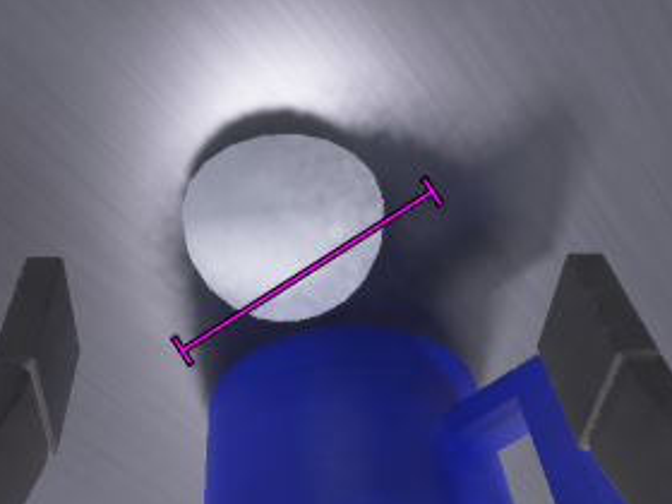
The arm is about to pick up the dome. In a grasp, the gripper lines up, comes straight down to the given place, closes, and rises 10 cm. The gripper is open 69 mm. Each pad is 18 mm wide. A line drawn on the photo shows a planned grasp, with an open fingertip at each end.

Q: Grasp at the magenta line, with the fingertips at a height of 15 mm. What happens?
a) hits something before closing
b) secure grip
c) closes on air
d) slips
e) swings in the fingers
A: d
